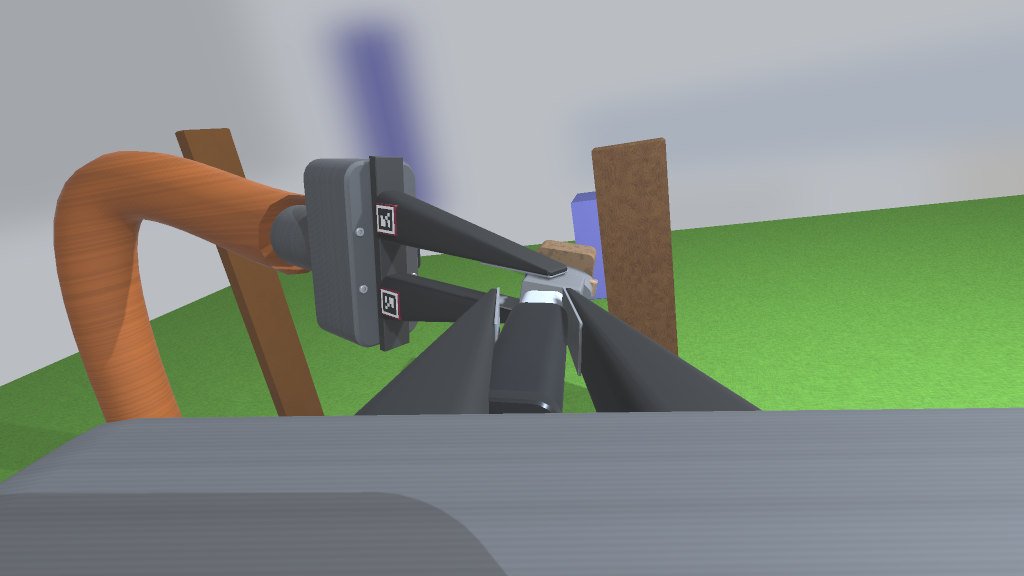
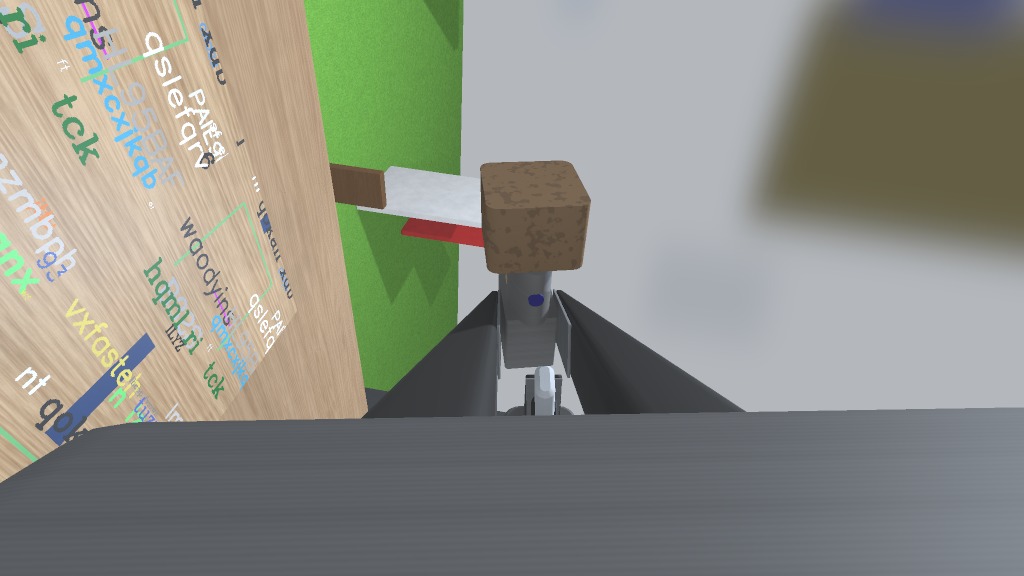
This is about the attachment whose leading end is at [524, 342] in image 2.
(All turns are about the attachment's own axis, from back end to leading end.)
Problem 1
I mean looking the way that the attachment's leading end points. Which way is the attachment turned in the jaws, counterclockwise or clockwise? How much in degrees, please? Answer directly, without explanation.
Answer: Counterclockwise, 6 deg
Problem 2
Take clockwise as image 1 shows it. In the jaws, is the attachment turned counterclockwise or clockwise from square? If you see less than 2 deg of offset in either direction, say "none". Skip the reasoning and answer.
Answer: Clockwise
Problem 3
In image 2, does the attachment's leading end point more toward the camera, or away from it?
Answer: Away
